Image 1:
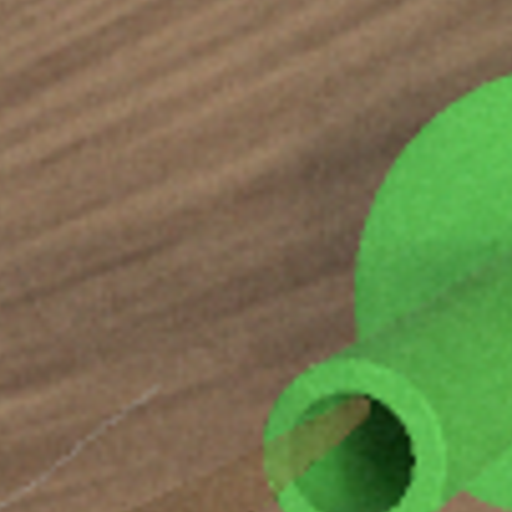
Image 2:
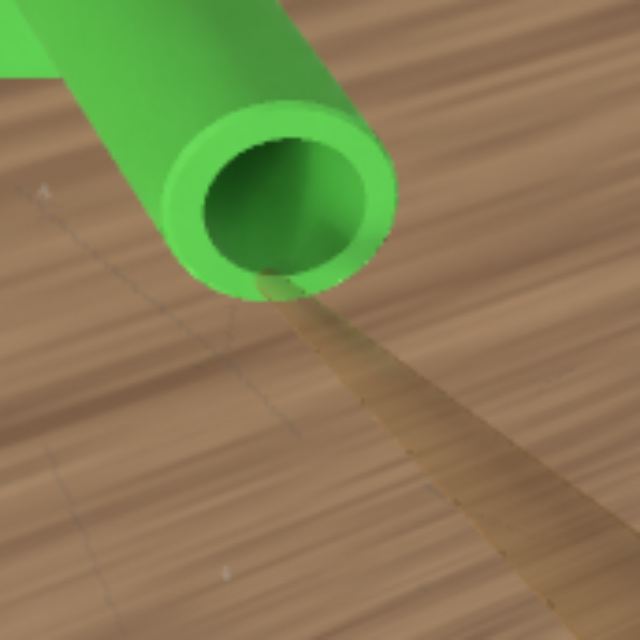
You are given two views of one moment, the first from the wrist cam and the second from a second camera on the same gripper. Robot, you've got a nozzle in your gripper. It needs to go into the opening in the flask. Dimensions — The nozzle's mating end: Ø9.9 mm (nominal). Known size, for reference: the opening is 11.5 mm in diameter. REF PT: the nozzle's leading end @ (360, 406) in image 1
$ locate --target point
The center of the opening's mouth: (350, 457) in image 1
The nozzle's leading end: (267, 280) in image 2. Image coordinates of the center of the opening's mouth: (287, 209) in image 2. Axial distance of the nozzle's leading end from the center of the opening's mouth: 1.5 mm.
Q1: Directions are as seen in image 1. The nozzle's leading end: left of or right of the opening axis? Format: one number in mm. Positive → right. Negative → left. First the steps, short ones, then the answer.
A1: Leading end at (360, 406), opening at (350, 457)
Gap along the axis ≈ 1.5 mm
Pushed straight in, it lands at (368, 401)
Its miss has a component of 15.0 px right
Scale that way ≈ 11.18 px/mm
Offset = 15.0 / 11.18 = 1.3 mm
=> +1.3

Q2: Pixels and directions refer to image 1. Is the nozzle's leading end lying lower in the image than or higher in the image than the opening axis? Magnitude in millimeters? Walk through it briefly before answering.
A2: Leading end at (360, 406), opening at (350, 457)
Gap along the axis ≈ 1.5 mm
Pushed straight in, it lands at (368, 401)
Its miss has a component of 58.0 px up in the image
Scale that way ≈ 11.56 px/mm
Offset = 58.0 / 11.56 = 5.0 mm
=> higher, 5.0 mm

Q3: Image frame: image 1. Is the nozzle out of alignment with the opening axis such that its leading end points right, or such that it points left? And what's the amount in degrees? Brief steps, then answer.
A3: Leading end at (360, 406)
10 mm back along its center line: (289, 455)
If it were straight, that would be at (305, 441)
The difference has a component of 16.2 px left
At about 11.93 px/mm, that's 16.2 / 11.93 = 1.4 mm
Its tail end leans asin(1.4 / 10) = 8° that way, so its leading end points right
=> right, 8 deg

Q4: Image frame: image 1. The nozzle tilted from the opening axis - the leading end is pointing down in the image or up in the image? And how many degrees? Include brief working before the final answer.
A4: Leading end at (360, 406)
10 mm back along its center line: (289, 455)
If it were straight, that would be at (305, 441)
The difference has a component of 16.6 px down in the image
At about 12.39 px/mm, that's 16.6 / 12.39 = 1.3 mm
Its tail end leans asin(1.3 / 10) = 7° that way, so its leading end points up in the image
=> up, 7 deg

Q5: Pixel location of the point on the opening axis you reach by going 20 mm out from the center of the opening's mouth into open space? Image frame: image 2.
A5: (408, 386)

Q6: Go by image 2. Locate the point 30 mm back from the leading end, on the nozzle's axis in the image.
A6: (516, 502)

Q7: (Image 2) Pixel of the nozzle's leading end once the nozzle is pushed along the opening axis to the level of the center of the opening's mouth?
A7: (258, 267)

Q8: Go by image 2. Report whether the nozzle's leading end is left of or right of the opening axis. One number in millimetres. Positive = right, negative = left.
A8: -4.0

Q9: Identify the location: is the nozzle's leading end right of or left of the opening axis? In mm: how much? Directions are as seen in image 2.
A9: left, 4.0 mm
